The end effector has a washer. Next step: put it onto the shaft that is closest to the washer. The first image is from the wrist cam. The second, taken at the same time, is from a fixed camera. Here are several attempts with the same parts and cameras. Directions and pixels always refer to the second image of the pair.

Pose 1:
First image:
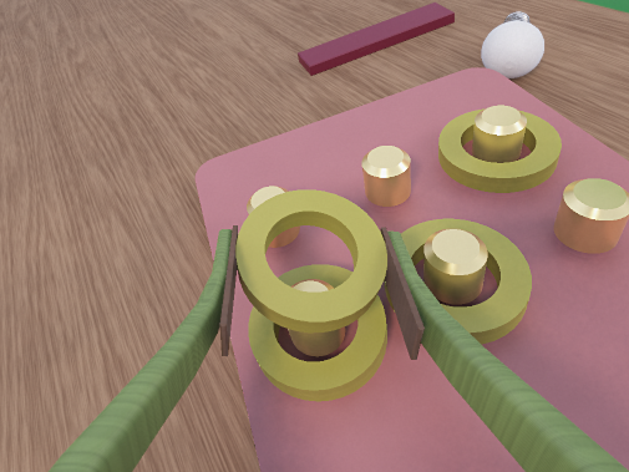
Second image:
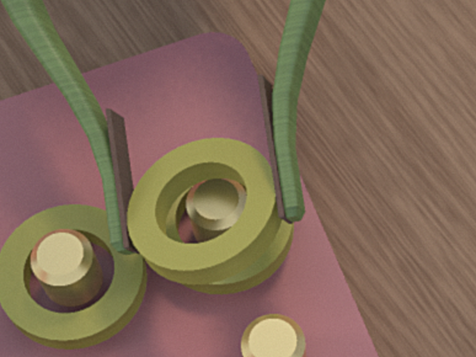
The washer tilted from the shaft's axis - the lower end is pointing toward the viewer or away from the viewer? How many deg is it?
10° toward
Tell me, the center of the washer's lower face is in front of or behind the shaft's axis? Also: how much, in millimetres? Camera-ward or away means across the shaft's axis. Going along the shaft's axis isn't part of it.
7.4 mm in front
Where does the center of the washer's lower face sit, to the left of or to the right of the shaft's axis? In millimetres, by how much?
2.4 mm left
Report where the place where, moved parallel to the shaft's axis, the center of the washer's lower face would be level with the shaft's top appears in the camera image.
(212, 227)

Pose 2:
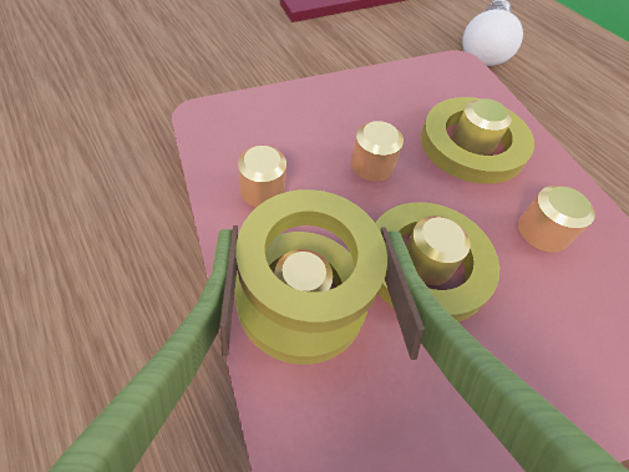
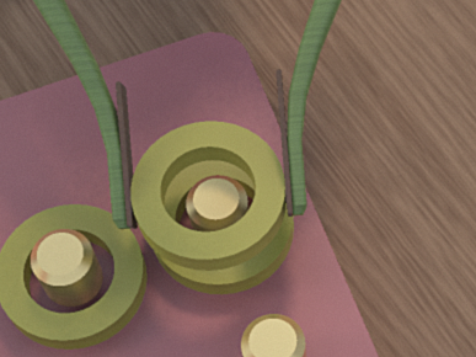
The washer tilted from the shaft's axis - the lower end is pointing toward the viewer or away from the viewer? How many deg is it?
0°
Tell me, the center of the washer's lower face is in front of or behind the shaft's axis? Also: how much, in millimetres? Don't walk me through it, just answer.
1.3 mm in front
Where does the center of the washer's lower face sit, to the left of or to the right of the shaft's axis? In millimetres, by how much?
1.4 mm left
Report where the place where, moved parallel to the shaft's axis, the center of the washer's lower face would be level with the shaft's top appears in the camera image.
(211, 204)

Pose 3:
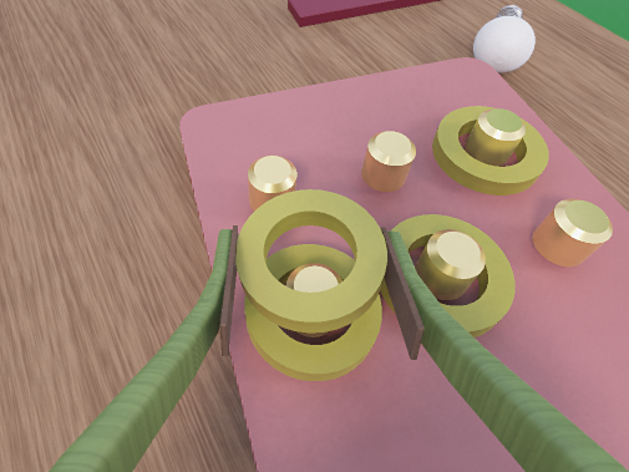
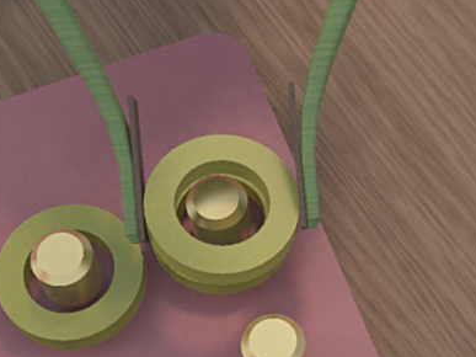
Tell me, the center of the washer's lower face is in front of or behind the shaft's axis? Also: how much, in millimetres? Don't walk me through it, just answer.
5.7 mm in front
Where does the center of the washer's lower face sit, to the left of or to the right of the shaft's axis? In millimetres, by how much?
0.6 mm right
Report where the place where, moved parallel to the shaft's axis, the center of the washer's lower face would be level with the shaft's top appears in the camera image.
(223, 218)
